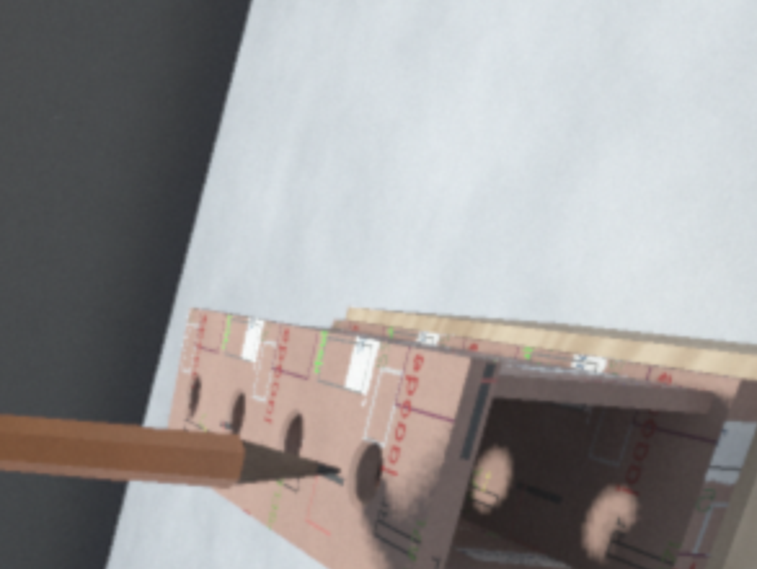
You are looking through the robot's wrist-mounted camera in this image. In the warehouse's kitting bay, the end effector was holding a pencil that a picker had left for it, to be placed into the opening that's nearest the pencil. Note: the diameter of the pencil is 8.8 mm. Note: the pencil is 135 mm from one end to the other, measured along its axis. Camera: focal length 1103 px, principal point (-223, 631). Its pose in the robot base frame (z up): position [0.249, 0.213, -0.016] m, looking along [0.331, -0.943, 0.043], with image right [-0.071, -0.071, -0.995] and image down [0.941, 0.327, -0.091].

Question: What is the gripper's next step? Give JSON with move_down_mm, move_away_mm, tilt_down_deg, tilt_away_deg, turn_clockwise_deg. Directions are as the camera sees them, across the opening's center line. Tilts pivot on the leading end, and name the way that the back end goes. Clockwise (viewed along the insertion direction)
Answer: {"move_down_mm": 0.1, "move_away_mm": -0.4, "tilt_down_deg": 0, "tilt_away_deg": 0, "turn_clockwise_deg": 0}

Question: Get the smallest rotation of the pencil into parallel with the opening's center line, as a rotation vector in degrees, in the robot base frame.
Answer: [0, 0, 0]

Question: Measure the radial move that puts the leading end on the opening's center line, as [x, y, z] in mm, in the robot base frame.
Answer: [0.0, 0.4, 0.0]

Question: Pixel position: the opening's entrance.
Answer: (364, 473)

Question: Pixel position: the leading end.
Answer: (340, 470)

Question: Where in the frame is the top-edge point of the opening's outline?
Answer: (370, 442)

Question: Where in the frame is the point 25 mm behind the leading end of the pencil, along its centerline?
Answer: (181, 457)

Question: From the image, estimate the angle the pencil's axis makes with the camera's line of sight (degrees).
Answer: 67

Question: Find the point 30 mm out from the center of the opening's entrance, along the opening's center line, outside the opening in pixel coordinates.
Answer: (173, 457)

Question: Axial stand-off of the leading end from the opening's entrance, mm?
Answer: 4 mm

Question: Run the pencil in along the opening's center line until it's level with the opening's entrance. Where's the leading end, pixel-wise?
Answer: (363, 472)

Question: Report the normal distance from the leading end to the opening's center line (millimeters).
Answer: 0
